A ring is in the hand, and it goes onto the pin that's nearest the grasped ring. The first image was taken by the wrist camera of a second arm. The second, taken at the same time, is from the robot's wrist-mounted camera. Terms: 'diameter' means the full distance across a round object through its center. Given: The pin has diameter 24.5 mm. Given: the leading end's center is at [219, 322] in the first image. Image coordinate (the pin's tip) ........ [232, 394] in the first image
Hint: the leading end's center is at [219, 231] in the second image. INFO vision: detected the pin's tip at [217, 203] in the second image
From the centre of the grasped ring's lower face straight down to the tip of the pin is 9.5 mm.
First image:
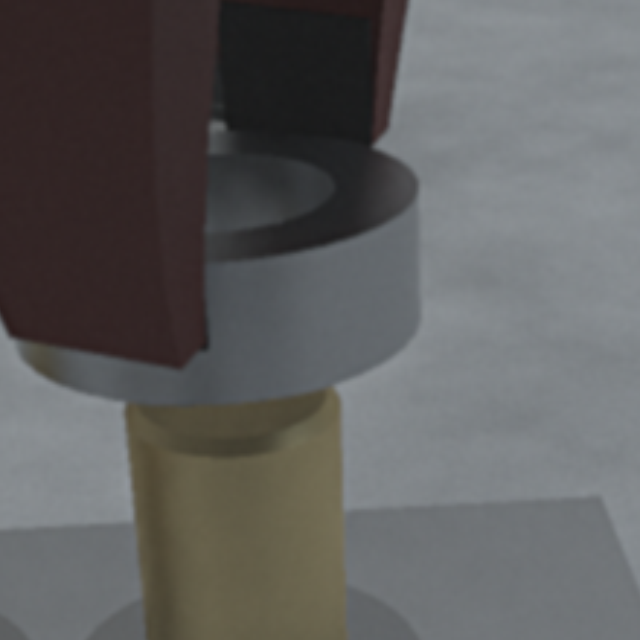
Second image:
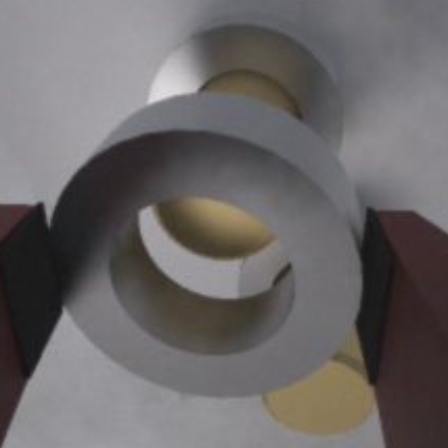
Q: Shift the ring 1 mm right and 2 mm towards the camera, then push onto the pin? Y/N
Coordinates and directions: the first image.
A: No. That move goes the wrong way. Move the ring 1 mm right and 2 mm away from the camera. Then guide it straight on.
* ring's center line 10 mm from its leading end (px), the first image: [212, 233]
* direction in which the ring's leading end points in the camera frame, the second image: [0.14, -0.57, 0.81]
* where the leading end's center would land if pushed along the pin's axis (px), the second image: [228, 204]
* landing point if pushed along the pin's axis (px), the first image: [224, 401]
